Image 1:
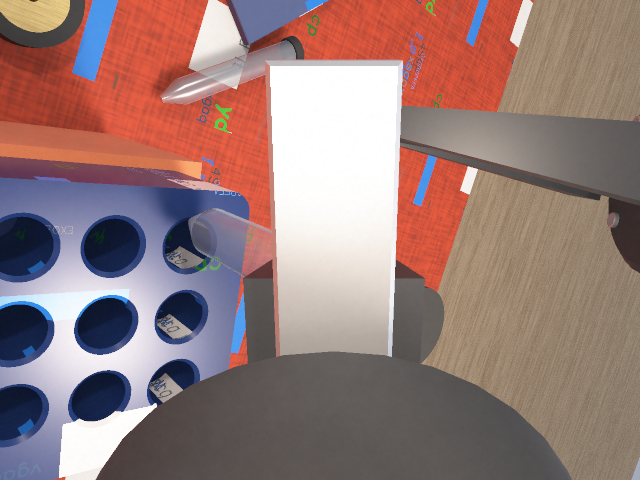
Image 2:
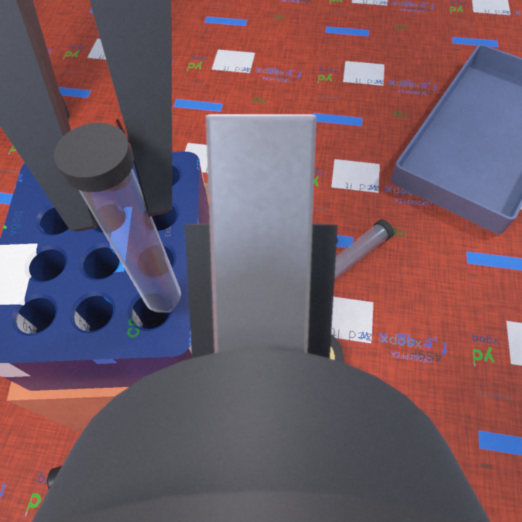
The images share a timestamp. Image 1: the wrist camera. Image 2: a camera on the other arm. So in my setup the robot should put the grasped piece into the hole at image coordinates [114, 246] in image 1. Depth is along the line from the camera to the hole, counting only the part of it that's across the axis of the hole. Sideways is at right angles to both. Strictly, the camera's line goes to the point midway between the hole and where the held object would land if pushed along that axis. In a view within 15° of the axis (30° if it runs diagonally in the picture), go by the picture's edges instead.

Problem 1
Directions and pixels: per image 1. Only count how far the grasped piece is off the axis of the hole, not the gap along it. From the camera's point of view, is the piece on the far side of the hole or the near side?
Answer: The far side
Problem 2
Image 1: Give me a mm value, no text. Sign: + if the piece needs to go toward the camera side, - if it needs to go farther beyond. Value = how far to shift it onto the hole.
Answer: 20
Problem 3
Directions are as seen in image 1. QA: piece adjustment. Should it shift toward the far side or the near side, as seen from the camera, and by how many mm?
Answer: Near side, 20 mm
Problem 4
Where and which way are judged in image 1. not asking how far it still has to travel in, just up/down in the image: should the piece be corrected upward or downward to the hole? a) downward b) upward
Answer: a
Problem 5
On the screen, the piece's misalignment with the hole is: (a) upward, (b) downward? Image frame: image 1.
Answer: (a) upward
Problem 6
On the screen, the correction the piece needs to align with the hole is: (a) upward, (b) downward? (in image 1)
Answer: (b) downward
